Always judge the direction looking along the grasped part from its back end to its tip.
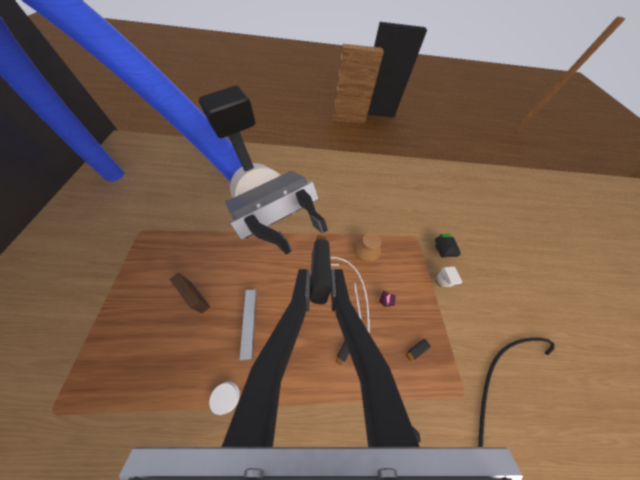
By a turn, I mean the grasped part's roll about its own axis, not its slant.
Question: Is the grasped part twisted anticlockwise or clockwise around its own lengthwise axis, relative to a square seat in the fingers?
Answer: clockwise
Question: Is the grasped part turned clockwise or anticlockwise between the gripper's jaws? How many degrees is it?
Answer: 12° clockwise
